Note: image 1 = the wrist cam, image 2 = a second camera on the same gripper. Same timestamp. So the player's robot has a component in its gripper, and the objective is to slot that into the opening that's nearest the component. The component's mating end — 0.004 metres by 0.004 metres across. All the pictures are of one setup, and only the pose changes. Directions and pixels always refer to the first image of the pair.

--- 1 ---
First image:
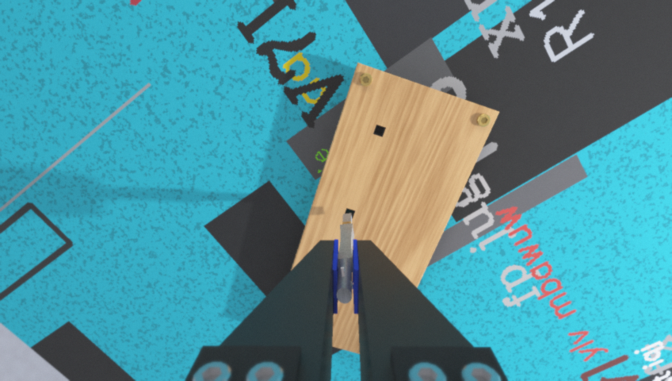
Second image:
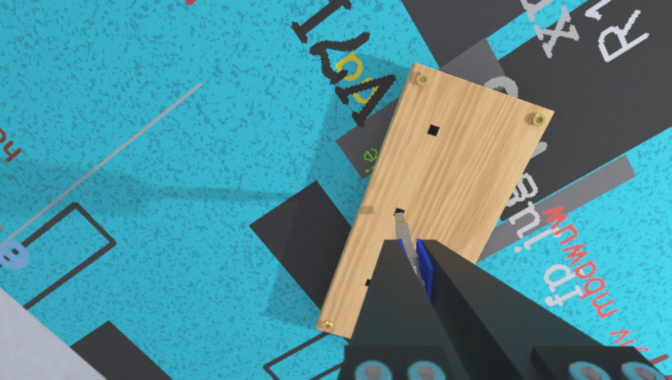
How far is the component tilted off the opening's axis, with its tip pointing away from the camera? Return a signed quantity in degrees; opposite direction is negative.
-2.3
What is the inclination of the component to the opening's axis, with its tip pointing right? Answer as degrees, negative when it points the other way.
+0.8
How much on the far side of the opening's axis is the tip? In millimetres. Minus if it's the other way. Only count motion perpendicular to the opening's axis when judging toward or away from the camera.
-0.7
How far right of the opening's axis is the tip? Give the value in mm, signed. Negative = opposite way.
-0.9
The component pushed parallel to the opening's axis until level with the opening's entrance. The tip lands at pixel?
(347, 212)
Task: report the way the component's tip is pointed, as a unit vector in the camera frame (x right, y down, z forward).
[0.04, -0.38, 0.92]
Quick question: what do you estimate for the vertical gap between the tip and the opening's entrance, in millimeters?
6.0 mm

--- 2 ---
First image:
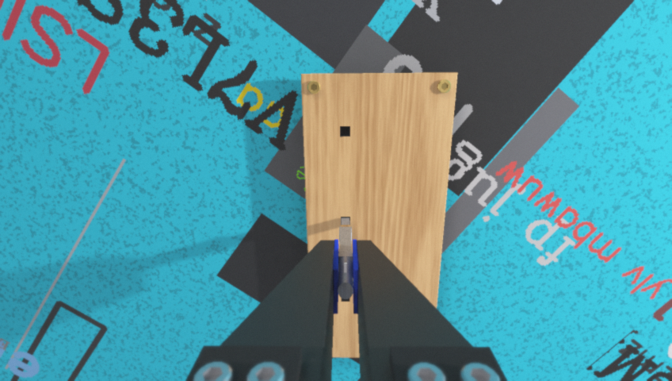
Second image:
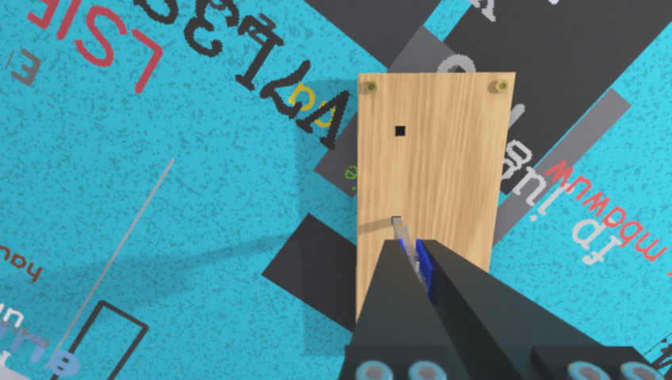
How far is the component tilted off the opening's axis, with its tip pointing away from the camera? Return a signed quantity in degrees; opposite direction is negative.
0.0
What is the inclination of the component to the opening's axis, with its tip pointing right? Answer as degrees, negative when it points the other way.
0.0
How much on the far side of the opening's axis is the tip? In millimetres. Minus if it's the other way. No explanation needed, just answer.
0.0
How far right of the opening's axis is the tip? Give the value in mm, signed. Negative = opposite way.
0.0
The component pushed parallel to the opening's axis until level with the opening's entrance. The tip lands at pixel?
(345, 221)
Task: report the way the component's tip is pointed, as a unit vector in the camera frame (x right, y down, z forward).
[0.01, -0.32, 0.95]
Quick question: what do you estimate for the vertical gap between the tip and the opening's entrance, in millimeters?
0.6 mm
